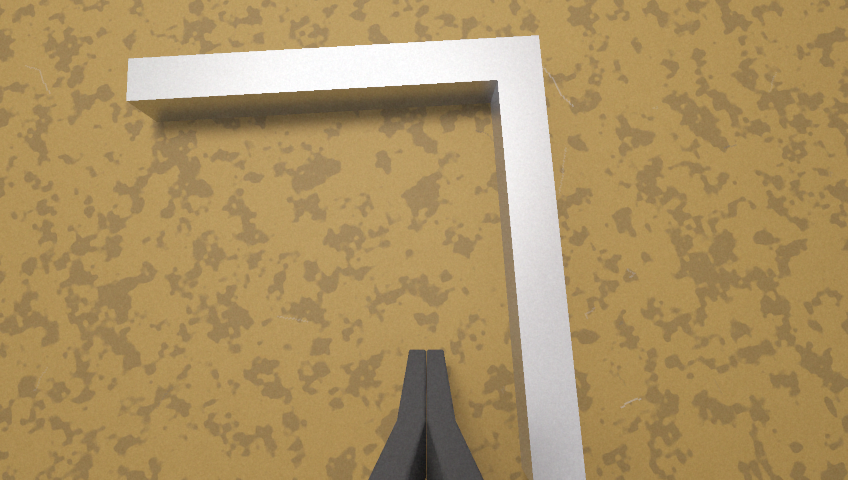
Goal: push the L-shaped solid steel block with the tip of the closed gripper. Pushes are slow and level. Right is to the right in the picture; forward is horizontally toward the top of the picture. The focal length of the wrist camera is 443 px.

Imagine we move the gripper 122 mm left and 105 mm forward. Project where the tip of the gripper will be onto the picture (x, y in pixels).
(88, 78)

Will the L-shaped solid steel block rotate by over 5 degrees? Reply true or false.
false
